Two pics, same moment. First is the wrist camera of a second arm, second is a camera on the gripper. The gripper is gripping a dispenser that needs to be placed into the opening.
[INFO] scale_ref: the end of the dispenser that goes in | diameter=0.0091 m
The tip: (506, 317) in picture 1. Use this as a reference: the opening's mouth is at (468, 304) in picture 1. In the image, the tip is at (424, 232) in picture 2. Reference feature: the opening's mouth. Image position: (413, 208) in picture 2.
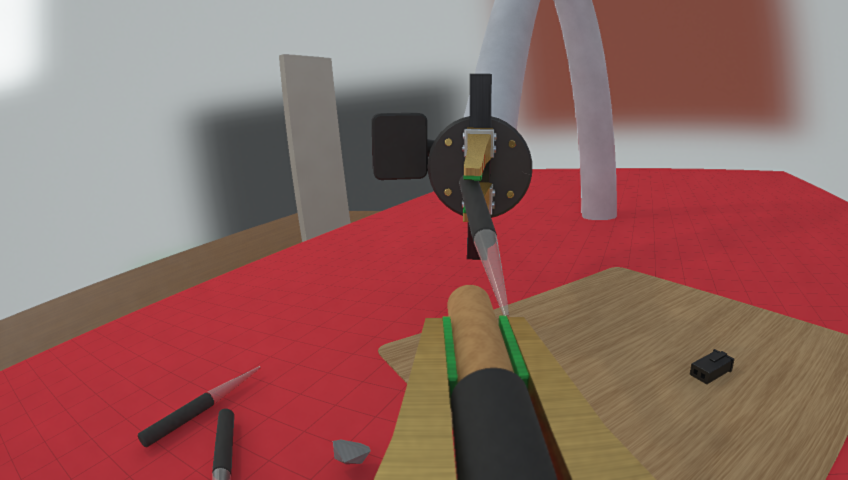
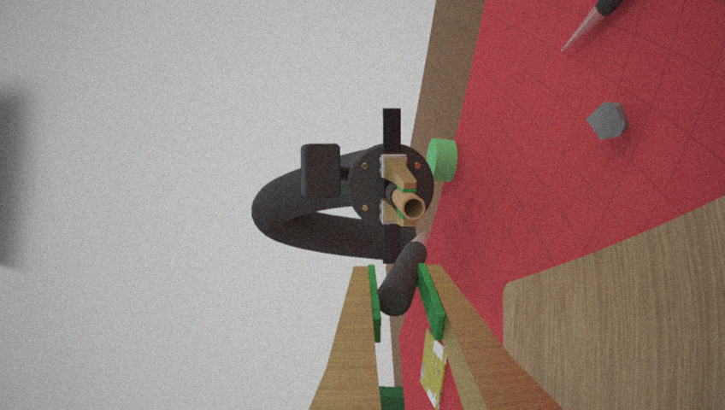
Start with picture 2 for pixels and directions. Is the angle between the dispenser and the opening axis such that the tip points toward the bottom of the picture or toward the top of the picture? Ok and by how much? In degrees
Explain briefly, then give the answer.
Tip at (424, 232)
50 mm back along its center line: (414, 255)
If it were straight, that would be at (448, 259)
The difference has a component of 3.9 px toward the top of the picture
At about 2.5 px/mm, that's 3.9 / 2.5 = 1.6 mm
Its back end leans asin(1.6 / 50) = 2° that way, so its tip points toward the bottom of the picture
Answer: 2° down
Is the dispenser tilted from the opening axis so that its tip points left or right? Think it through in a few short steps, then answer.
Tip at (424, 232)
50 mm back along its center line: (414, 255)
If it were straight, that would be at (448, 259)
The difference has a component of 33.3 px left
At about 2.54 px/mm, that's 33.3 / 2.54 = 13.1 mm
Its back end leans asin(13.1 / 50) = 15° that way, so its tip points right
Answer: right
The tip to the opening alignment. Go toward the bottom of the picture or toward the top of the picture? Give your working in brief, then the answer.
Tip at (424, 232), opening at (413, 208)
Gap along the axis ≈ 2.3 mm
Pushed straight in, it lands at (423, 231)
Its miss has a component of 23.1 px toward the bottom of the picture
Scale that way ≈ 1.92 px/mm
Offset = 23.1 / 1.92 = 12.0 mm
Answer: up
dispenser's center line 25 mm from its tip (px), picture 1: (493, 269)
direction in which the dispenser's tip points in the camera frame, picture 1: [0.03, 0.52, -0.85]
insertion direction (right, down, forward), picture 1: [0.00, 0.28, -0.96]
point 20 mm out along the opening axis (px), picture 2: (420, 214)
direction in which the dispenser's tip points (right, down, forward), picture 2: [0.24, -0.11, 0.97]
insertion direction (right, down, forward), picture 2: [-0.02, -0.14, 0.99]
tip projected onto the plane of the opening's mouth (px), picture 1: (508, 320)
